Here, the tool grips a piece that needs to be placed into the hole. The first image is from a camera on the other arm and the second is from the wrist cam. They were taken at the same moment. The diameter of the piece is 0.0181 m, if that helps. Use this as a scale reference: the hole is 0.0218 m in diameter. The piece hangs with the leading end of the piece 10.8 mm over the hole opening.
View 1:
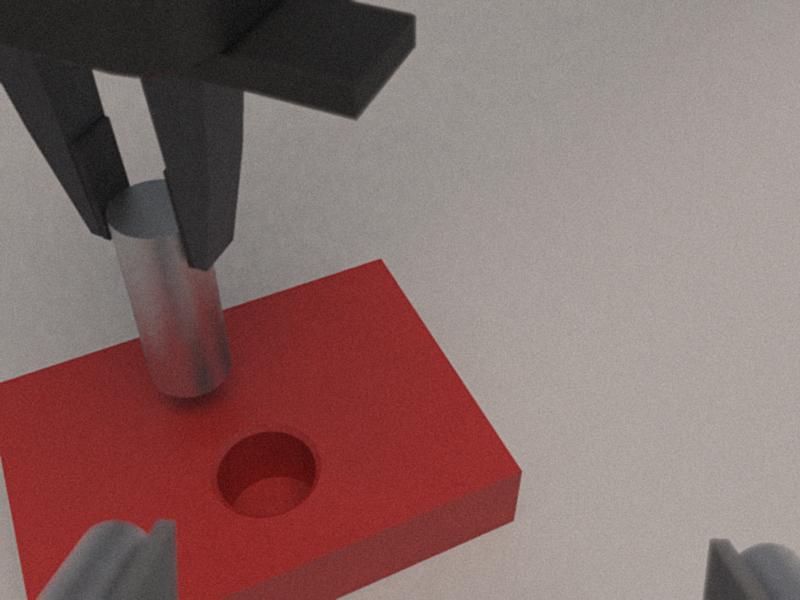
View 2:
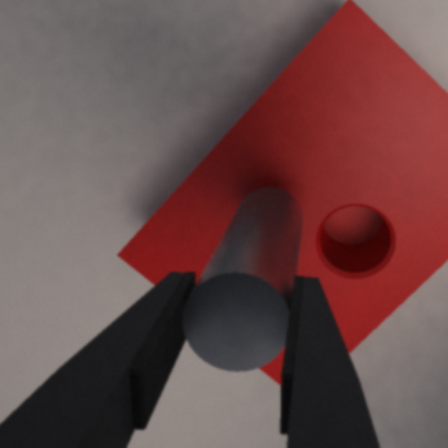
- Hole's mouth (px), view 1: (266, 468)
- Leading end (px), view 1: (190, 366)
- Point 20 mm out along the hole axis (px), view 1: (254, 414)
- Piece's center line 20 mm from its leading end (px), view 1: (176, 303)
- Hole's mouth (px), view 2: (355, 242)
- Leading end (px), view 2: (270, 219)
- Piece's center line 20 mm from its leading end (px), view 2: (259, 252)
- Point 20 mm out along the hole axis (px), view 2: (360, 278)
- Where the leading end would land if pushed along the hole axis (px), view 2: (274, 204)
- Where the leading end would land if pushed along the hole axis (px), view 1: (199, 395)

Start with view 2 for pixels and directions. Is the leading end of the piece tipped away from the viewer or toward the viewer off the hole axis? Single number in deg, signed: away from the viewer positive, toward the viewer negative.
2

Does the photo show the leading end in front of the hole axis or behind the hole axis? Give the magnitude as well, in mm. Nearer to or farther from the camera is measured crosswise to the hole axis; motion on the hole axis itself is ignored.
10.4 mm in front

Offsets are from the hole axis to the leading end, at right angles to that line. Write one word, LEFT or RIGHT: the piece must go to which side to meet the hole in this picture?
RIGHT

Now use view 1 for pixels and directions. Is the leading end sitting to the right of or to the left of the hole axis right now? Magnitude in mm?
10.6 mm left

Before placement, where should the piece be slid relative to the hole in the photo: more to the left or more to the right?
It should be slid more to the right.
